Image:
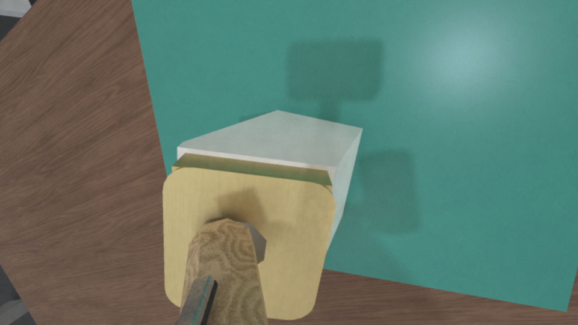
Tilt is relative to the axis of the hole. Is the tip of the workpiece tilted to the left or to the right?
The tip is tilted to the left.

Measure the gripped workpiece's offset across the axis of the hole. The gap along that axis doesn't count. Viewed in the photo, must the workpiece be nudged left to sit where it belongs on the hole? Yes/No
No

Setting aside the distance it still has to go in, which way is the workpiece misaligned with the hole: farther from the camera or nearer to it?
Nearer
